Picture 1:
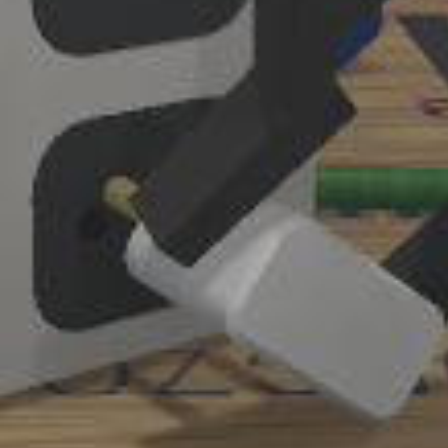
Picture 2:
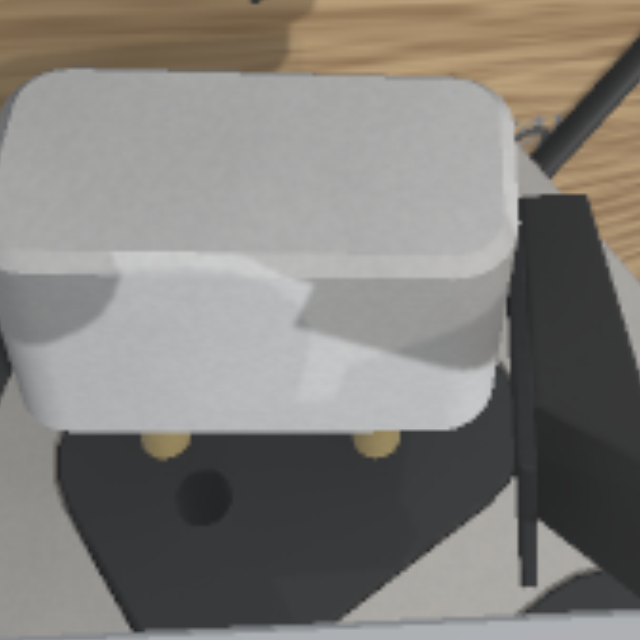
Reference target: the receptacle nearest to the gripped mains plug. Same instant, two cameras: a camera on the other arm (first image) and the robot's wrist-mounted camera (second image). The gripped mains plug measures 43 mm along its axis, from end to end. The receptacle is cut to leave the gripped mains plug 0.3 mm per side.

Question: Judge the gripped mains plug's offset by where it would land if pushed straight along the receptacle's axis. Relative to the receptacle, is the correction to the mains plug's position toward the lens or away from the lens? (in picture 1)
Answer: Toward the lens
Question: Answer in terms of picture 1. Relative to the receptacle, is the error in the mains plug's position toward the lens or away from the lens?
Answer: Away from the lens
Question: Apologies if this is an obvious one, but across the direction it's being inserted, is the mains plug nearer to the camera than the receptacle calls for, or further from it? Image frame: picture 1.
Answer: further
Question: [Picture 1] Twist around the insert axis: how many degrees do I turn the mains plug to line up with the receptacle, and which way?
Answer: 36°, counterclockwise
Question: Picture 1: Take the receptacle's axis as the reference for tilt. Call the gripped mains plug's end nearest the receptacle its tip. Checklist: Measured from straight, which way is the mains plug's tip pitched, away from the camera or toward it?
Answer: The tip is pitched 2° away from the camera.
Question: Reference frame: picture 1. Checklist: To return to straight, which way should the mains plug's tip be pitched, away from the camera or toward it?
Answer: The tip should be pitched 2° toward the camera.
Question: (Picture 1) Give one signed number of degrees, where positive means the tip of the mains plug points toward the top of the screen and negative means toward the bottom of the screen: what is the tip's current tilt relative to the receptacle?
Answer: 4
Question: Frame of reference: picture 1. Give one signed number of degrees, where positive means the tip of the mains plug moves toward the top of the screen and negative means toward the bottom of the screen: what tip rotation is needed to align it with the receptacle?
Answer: -4
